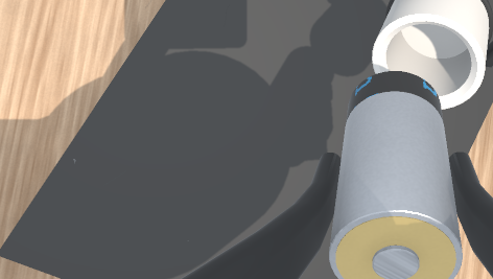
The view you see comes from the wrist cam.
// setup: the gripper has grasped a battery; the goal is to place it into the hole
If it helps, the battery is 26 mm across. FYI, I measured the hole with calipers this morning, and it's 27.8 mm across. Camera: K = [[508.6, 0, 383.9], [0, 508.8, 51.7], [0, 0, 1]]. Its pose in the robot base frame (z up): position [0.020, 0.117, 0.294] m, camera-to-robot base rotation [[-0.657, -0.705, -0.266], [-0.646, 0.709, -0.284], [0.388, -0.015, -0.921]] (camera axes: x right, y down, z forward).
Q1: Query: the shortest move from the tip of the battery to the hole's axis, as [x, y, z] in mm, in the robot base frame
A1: [-3.9, -2.6, 2.9]

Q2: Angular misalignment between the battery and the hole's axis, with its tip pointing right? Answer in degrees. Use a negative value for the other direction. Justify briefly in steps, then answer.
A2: Tip at (394,109)
50 mm back along its center line: (395,260)
If it were straight, that would be at (343,263)
The difference has a component of 48.7 px right
At about 5.12 px/mm, that's 48.7 / 5.12 = 9.5 mm
Its rear end leans asin(9.5 / 50) = 11° that way, so its tip points left
Answer: -11

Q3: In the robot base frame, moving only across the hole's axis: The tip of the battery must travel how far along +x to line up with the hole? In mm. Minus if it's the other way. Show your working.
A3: Move right ≈ 5.4 mm, along [-0.81, -0.39, 0.43]
Move to the far side ≈ -0.9 mm, along [-0.58, 0.55, -0.60]
x: 5.4 × -0.81 + -0.9 × -0.58 = -3.9 mm
Answer: -3.9

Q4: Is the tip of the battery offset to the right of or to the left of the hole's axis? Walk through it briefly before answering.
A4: Tip at (394,109), hole at (427,65)
Gap along the axis ≈ 24.9 mm
Pushed straight in, it lands at (410,62)
Its miss has a component of 16.9 px left
Scale that way ≈ 3.14 px/mm
Offset = 16.9 / 3.14 = 5.4 mm
Answer: left

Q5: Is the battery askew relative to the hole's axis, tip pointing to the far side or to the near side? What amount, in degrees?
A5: far side, 5°

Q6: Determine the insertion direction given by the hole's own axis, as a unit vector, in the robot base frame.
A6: [0.00, -0.74, -0.67]

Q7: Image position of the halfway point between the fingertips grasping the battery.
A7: (394,167)

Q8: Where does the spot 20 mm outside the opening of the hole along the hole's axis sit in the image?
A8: (416,102)

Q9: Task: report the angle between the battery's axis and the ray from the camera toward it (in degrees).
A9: 35°
